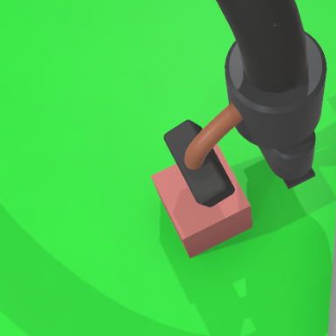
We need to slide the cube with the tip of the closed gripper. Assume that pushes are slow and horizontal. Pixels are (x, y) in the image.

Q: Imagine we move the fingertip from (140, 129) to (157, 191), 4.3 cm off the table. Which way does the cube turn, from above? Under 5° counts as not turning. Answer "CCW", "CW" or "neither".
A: CCW
